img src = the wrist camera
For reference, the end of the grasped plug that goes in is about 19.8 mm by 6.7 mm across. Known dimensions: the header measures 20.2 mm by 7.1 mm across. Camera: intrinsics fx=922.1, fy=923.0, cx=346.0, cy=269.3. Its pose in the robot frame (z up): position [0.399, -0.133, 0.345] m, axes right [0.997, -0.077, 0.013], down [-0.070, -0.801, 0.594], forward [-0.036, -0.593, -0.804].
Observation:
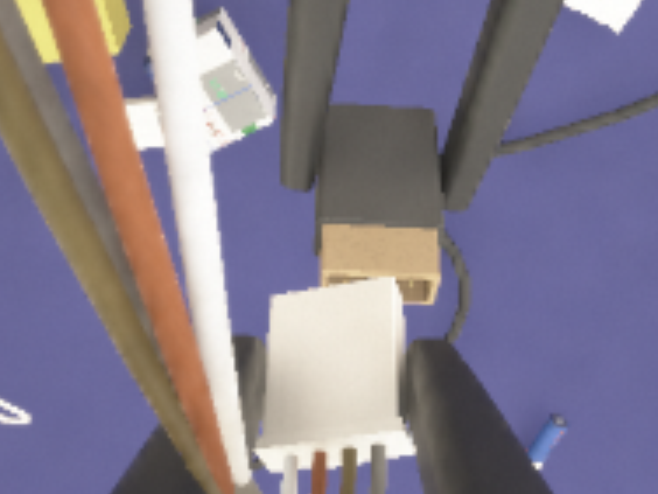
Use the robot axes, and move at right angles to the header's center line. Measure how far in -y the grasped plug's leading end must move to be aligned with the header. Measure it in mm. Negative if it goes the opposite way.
26
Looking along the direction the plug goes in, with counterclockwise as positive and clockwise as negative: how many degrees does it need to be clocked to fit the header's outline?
-20°
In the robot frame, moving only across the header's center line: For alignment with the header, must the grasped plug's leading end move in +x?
Yes
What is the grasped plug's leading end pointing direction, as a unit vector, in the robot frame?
[0.04, 0.26, -0.96]
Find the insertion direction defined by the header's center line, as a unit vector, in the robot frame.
[0.04, 0.26, -0.96]
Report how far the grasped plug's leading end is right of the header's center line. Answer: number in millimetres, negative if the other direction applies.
-7
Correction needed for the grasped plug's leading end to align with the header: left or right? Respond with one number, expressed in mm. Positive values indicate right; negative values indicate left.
7
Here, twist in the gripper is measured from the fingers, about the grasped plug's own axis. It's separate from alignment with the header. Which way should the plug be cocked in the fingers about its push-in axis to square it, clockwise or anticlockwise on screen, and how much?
clockwise, 17°
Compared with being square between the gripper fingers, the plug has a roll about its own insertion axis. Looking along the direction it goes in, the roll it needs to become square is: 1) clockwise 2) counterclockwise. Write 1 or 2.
1
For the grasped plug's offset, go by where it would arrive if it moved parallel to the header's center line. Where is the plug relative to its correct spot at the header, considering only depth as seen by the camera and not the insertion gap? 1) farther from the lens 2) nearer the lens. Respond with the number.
2
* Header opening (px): [379, 288]
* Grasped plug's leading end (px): [336, 297]
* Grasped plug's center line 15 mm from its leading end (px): [335, 379]
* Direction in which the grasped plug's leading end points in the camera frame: [0.01, -0.79, 0.62]
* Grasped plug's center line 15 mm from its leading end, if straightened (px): [335, 379]
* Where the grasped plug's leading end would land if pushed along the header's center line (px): [338, 195]
